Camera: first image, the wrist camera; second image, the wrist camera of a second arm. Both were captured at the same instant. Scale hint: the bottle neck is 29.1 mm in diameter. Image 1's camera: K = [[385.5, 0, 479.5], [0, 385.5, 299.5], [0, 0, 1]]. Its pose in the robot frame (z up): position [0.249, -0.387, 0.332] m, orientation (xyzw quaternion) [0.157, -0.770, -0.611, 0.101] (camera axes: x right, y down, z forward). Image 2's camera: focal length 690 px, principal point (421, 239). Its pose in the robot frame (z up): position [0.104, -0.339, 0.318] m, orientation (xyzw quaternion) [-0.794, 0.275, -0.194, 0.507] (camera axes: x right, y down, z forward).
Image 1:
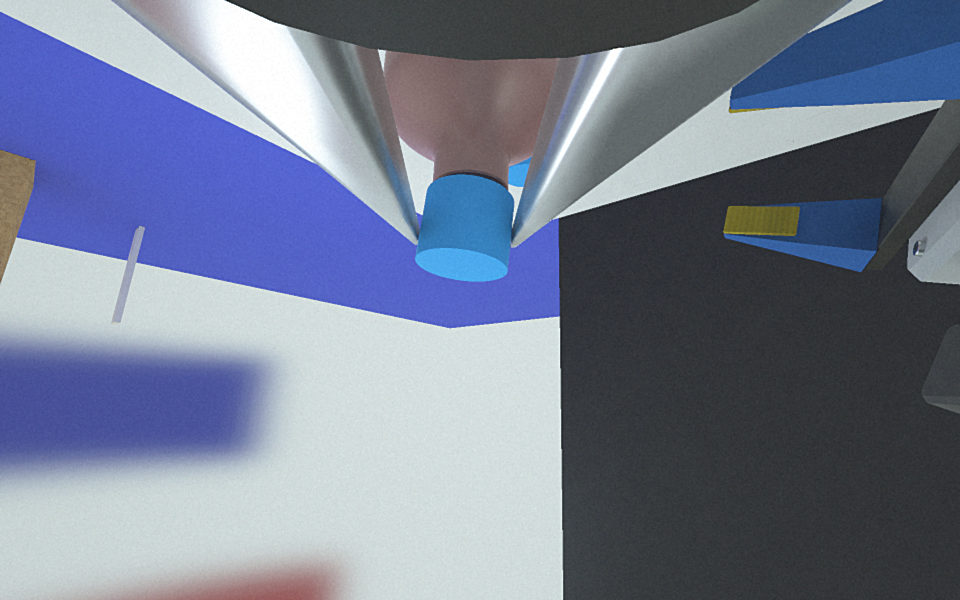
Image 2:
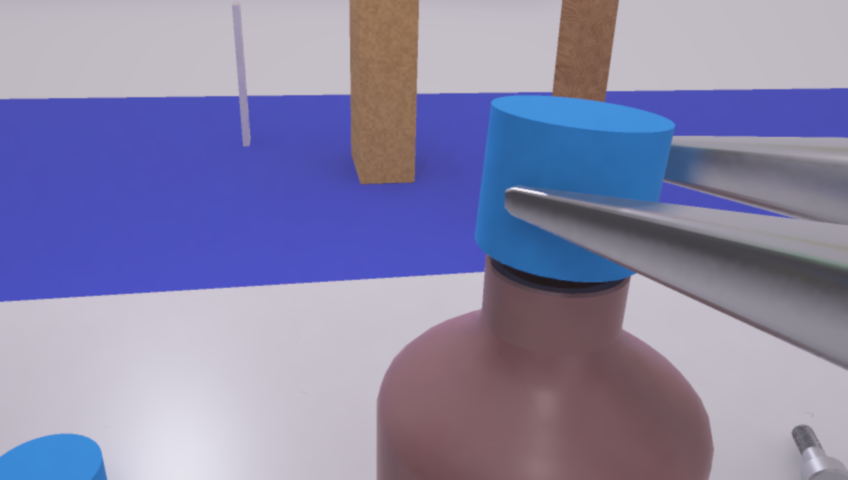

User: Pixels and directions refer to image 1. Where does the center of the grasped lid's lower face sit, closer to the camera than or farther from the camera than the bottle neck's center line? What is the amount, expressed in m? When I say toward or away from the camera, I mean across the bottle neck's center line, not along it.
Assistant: 0.000 m

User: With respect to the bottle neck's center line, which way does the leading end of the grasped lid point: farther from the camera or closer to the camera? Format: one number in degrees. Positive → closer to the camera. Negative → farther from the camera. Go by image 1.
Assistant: -1

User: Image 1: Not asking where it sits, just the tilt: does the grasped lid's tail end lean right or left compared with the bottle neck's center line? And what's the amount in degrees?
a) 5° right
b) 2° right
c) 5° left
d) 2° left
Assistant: c

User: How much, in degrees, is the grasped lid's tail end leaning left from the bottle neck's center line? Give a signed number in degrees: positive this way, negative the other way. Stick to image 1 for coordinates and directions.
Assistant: 5
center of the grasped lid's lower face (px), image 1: (470, 199)
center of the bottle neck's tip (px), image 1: (470, 192)
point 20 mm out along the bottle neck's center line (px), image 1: (468, 241)
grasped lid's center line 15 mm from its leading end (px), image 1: (465, 235)
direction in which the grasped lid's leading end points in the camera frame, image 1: [0.12, -0.96, 0.26]
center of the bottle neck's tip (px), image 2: (557, 260)
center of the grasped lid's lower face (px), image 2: (558, 247)
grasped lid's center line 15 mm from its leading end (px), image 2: (570, 175)
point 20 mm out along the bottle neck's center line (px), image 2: (569, 166)
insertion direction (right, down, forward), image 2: [-0.03, 0.91, 0.41]
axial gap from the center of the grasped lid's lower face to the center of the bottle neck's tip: 0.003 m
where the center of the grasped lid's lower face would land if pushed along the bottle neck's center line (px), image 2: (556, 260)
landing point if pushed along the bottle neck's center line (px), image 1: (470, 192)

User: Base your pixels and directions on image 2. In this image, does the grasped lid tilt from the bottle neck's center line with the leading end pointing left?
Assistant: yes

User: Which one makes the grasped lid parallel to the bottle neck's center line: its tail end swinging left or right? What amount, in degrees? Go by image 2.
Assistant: 3° left
